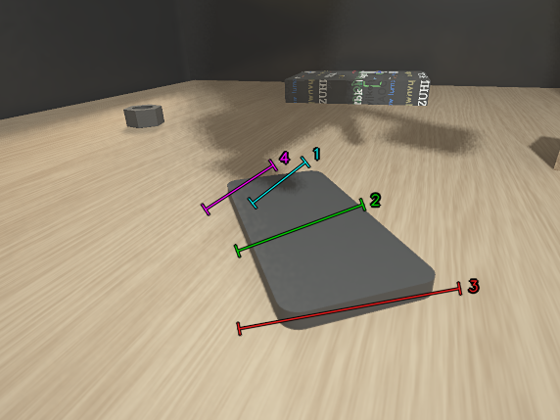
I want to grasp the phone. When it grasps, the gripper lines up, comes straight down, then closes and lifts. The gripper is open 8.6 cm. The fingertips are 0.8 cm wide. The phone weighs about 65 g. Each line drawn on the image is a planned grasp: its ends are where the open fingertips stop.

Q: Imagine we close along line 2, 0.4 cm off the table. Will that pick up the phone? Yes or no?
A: Yes
